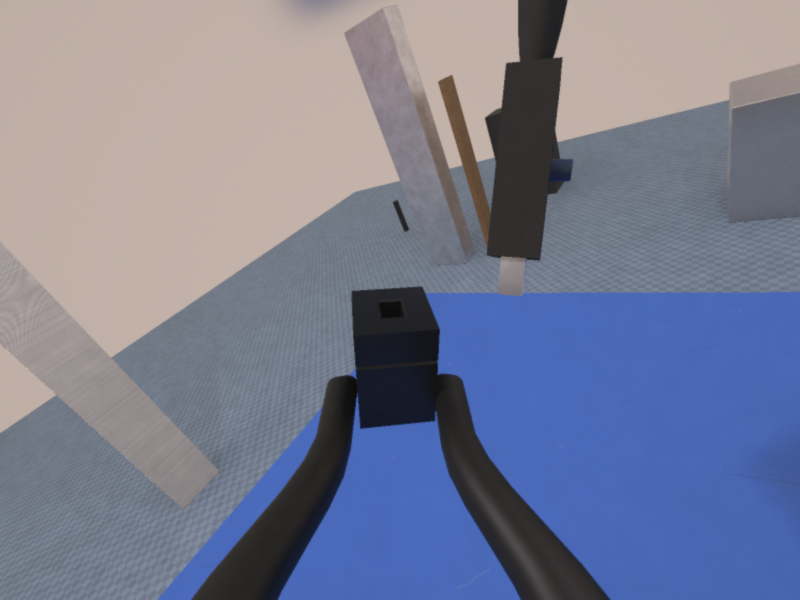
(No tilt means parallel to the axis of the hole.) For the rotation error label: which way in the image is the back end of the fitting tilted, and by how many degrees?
Right, 2°

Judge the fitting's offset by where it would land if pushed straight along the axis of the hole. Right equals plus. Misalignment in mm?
24.9 mm

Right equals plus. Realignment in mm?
-24.9 mm

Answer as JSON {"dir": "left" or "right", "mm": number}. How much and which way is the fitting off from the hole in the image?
{"dir": "right", "mm": 24.9}

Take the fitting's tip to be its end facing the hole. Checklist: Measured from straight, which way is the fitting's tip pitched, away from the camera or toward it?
The tip is pitched 23° toward the camera.

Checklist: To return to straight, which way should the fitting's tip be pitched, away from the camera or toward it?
The tip should be pitched 23° away from the camera.

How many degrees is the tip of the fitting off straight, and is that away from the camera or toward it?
23°, toward the camera

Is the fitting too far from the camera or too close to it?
Too close to the camera, by 6.5 mm.
